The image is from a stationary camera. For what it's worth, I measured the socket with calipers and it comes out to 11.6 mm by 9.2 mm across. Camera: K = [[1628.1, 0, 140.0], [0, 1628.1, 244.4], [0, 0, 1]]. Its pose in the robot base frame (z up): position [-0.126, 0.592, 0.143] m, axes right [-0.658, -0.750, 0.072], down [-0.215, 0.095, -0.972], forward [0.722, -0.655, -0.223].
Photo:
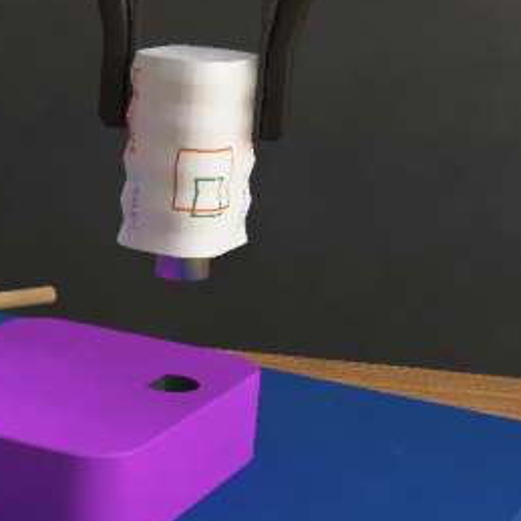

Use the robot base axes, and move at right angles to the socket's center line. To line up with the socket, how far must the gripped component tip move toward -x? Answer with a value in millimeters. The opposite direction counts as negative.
0.0

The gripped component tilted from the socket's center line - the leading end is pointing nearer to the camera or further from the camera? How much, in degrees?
0°

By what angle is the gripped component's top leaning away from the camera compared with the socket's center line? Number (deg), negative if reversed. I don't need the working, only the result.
0

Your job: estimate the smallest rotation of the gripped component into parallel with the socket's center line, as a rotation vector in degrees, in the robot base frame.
[0, 0, 0]

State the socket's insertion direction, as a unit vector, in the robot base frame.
[0.00, 0.00, -1.00]

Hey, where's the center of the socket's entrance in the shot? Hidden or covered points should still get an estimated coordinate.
(171, 383)

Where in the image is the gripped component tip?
(180, 274)

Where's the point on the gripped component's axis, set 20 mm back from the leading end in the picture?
(188, 174)

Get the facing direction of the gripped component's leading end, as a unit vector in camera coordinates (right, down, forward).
[-0.08, 0.97, 0.23]

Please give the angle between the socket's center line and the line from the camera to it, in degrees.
72°

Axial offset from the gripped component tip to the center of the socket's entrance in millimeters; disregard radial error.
22.4 mm

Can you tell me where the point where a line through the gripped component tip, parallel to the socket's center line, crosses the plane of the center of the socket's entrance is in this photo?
(171, 383)
